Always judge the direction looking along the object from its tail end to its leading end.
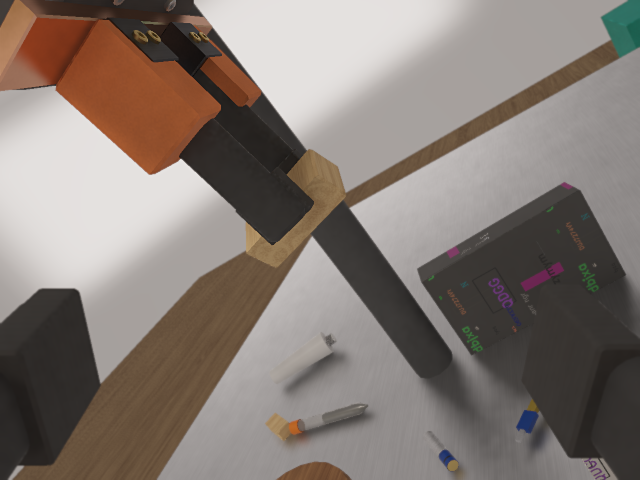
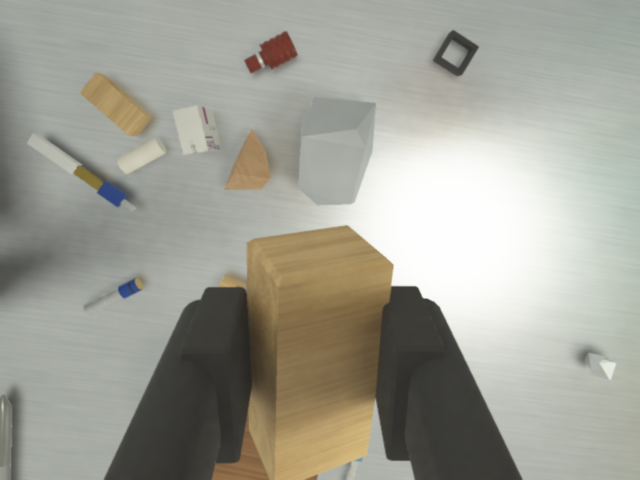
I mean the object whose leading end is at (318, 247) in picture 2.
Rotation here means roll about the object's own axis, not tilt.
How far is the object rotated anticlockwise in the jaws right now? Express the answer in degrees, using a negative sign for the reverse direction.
-24
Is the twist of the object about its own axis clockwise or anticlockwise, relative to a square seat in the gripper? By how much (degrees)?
24° clockwise
